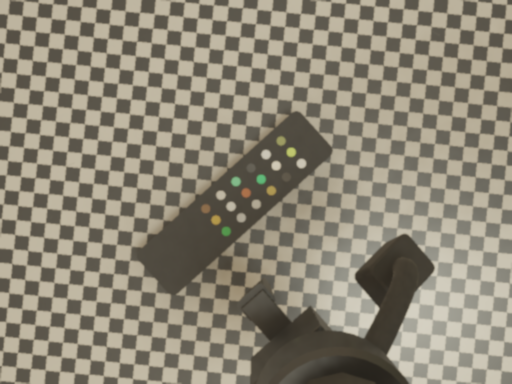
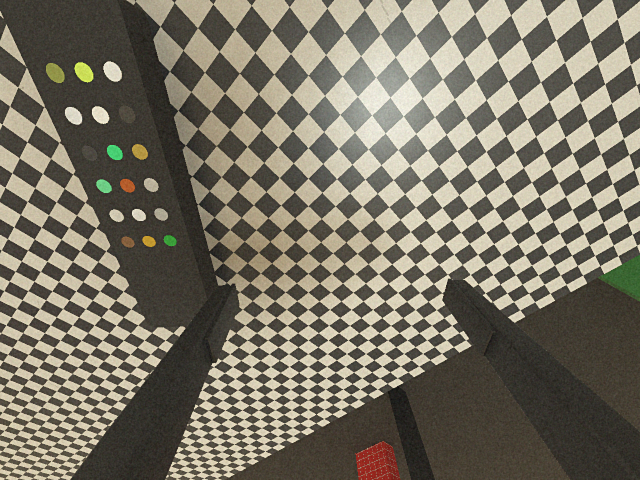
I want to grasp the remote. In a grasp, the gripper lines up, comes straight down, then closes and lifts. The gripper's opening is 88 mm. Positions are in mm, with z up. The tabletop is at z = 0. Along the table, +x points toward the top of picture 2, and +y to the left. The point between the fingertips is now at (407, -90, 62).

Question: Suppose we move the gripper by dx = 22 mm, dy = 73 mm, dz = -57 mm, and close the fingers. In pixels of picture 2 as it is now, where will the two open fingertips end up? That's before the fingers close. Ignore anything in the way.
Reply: (133, 203) and (283, 201)

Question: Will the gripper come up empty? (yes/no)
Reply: yes

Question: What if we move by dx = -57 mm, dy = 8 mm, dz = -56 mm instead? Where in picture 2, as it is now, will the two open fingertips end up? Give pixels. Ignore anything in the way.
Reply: (260, 305) and (379, 302)

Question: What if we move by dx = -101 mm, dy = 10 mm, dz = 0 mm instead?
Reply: (245, 425) and (389, 421)
